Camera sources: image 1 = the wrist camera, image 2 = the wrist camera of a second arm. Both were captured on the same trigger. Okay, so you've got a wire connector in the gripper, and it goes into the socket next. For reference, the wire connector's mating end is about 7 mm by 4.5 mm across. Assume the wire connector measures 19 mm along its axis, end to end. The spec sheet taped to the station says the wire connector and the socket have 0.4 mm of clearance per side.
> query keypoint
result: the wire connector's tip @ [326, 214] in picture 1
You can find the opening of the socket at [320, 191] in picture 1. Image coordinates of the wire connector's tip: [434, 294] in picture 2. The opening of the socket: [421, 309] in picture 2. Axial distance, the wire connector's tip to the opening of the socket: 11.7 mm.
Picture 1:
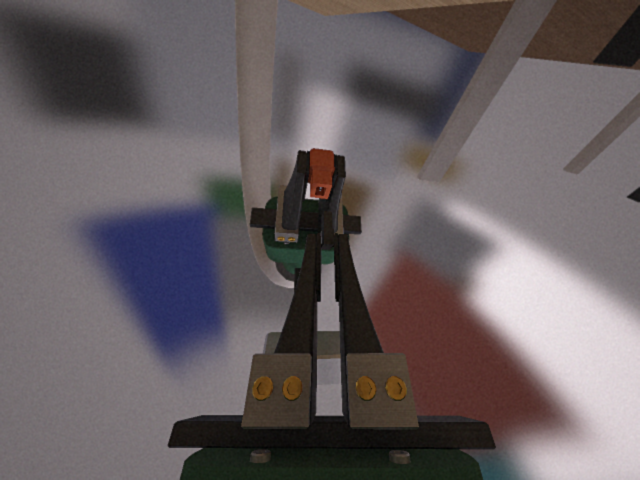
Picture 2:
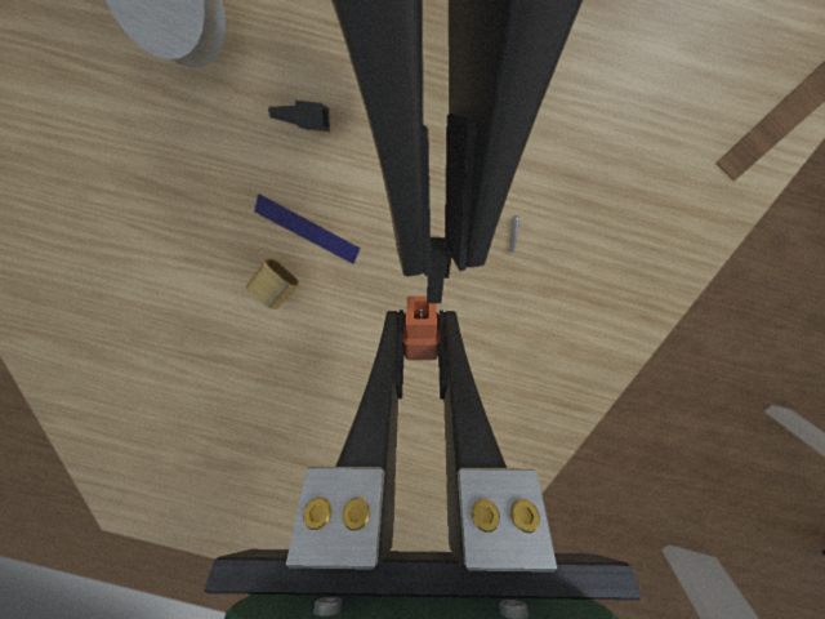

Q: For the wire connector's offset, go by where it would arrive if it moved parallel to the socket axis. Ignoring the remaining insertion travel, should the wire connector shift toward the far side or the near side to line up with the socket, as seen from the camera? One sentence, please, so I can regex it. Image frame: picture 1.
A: It should shift toward the near side.
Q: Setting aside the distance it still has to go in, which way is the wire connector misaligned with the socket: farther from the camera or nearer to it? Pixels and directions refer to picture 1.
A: Farther
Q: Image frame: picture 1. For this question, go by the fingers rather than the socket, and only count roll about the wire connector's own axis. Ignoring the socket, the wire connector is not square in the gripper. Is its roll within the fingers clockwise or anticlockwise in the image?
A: Clockwise
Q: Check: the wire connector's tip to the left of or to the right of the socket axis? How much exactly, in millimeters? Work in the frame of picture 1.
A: right, 3.3 mm
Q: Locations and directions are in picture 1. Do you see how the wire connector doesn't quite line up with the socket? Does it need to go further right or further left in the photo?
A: It needs to go further left.
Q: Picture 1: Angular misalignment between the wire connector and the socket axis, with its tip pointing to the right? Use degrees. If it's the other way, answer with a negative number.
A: 0
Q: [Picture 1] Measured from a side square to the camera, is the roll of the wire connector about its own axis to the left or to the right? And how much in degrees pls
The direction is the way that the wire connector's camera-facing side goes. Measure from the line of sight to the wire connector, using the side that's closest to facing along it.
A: Can't tell exactly from this view: probably between 5° right and 36° right. I'd look again from closer, or from another side.
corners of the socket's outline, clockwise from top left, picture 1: [316, 186], [326, 187], [324, 195], [314, 195]
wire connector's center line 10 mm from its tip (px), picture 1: [326, 231]
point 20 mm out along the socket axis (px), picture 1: [320, 224]
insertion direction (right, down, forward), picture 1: [-0.01, -0.92, 0.38]
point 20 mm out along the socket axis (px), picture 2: [421, 266]
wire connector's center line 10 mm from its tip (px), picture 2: [435, 272]
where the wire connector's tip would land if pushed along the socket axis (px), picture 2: [432, 317]
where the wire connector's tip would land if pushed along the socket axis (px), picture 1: [326, 195]
